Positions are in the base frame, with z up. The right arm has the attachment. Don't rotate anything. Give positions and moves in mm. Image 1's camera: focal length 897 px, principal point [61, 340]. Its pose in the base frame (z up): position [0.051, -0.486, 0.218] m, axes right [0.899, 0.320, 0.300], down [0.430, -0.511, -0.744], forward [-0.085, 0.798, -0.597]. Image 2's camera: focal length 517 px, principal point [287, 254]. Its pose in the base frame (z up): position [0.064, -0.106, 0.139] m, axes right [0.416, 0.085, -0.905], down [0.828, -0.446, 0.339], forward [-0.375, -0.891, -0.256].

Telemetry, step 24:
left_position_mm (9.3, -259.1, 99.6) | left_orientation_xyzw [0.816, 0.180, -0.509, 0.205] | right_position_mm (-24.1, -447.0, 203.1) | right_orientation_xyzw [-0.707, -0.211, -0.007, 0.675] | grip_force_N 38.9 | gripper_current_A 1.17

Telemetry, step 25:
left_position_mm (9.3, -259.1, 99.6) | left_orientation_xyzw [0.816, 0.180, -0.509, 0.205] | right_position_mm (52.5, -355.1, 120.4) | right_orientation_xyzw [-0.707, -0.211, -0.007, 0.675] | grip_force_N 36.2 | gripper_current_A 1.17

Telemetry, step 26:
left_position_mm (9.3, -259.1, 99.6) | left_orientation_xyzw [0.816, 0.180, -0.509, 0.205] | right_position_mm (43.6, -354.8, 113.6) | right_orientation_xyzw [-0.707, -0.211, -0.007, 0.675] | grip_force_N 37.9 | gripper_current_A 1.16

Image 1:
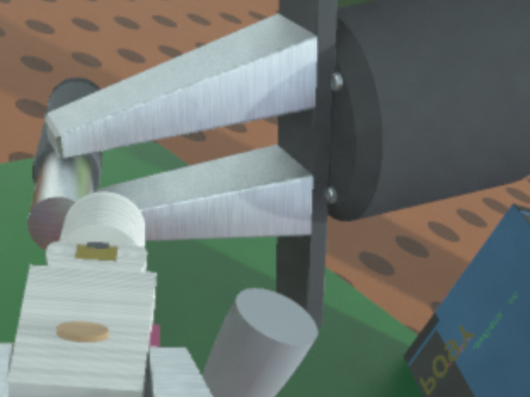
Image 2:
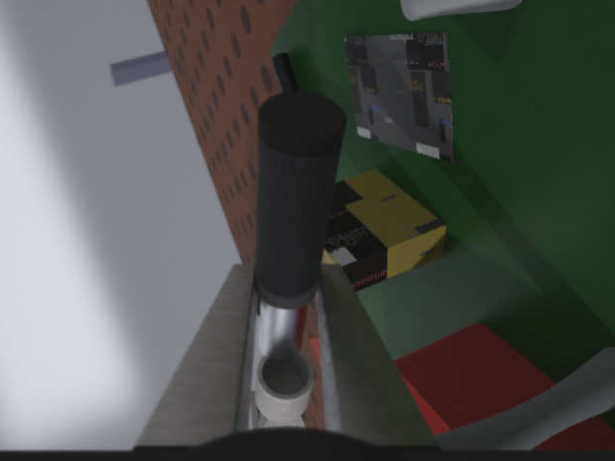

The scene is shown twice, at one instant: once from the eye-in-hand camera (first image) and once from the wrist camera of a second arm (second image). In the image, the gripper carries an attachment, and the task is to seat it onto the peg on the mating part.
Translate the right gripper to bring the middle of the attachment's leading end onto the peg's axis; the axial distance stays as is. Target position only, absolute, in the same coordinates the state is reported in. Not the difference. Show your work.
Now at (43.6, -354.8, 113.6)
Move by (-10.9, -3.0, -3.1)
x: 43.6 - 10.9 = 32.7
y: -354.8 - 3.0 = -357.8
z: 113.6 - 3.1 = 110.5
Answer: (32.7, -357.8, 110.5)
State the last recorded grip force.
37.9 N
